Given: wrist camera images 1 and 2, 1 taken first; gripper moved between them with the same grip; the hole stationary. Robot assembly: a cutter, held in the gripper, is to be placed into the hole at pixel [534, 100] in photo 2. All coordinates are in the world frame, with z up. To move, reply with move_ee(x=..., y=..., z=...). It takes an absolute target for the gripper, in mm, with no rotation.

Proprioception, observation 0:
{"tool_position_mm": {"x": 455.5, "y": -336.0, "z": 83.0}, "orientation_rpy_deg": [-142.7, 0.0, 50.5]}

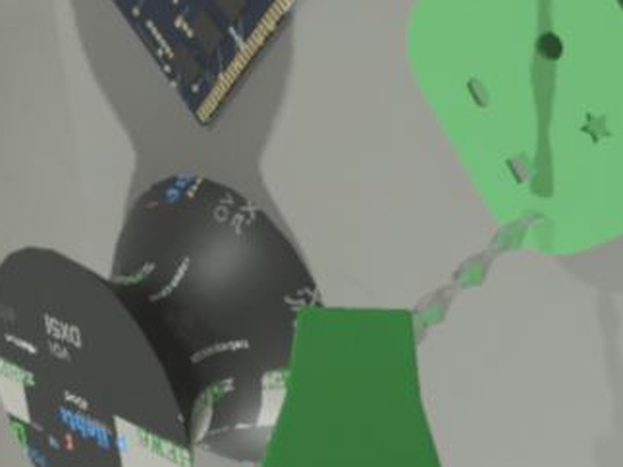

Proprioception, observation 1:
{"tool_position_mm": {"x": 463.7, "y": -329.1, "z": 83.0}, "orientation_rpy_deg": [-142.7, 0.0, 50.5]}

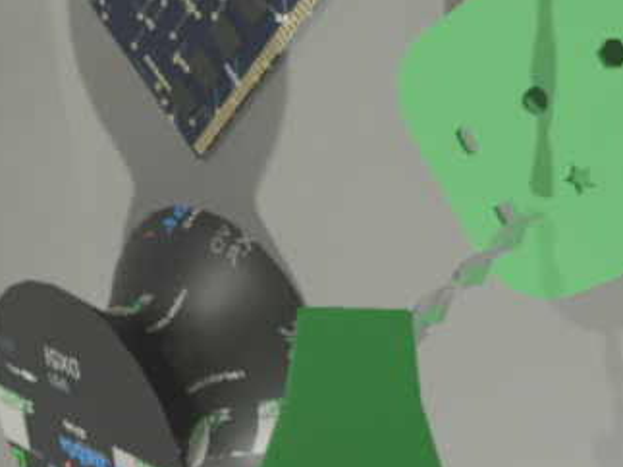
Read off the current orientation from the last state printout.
[-142.7, 0.0, 50.5]
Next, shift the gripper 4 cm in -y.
move_ee(x=463.7, y=-369.1, z=83.0)
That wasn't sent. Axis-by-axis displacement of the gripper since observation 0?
{"x": 8.2, "y": 6.9, "z": 0.0}
